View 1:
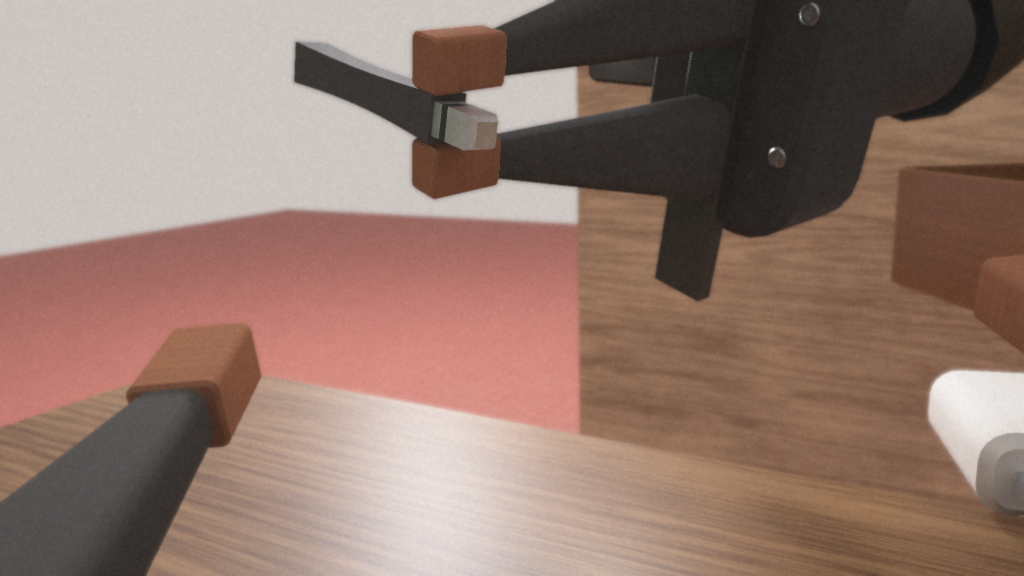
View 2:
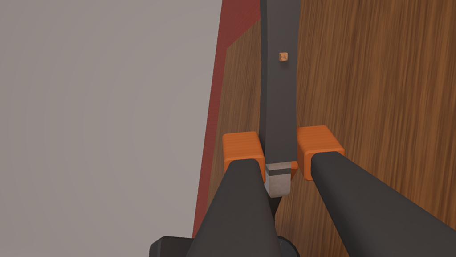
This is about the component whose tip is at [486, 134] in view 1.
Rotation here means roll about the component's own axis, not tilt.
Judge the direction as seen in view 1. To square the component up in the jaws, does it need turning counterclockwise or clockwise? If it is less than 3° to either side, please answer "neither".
counterclockwise

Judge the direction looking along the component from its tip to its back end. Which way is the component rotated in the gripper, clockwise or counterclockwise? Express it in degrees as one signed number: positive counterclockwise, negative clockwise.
-7.2

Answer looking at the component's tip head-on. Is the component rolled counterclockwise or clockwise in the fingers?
clockwise

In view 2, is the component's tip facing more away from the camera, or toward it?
away

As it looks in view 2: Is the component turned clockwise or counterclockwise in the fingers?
counterclockwise

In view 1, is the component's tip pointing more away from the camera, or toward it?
toward
